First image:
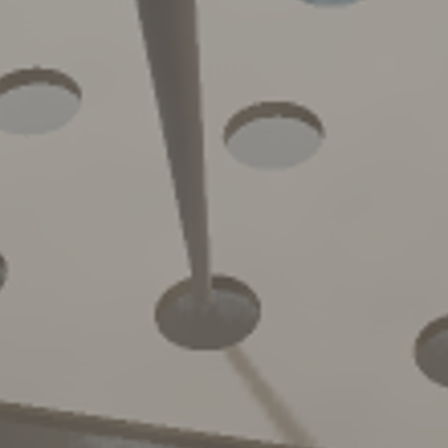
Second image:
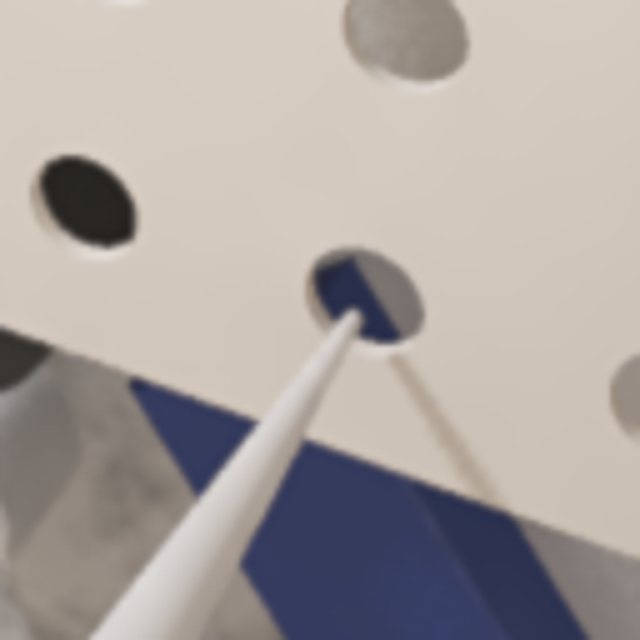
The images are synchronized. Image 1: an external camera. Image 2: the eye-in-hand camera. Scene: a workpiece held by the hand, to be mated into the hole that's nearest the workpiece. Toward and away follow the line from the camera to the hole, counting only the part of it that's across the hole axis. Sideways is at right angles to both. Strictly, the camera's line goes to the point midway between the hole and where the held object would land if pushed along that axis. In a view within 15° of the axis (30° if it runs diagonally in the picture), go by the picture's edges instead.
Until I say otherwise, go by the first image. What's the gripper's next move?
It's lined up and straight, so guide it straight in.
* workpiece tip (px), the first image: (204, 298)
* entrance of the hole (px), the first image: (208, 312)
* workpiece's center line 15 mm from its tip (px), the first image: (186, 158)
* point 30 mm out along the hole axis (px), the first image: (171, 19)
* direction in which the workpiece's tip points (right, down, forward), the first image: [0.00, 0.59, 0.81]
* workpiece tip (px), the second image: (354, 319)
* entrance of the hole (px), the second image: (363, 302)
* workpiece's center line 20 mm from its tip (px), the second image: (252, 476)
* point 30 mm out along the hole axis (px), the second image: (207, 546)
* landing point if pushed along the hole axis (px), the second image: (362, 306)
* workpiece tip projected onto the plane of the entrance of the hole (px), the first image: (206, 315)
